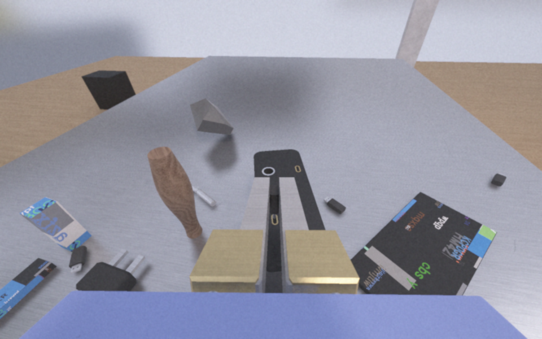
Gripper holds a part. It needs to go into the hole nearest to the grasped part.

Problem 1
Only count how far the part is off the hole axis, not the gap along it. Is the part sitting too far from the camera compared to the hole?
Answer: No
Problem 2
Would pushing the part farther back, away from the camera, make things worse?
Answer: No
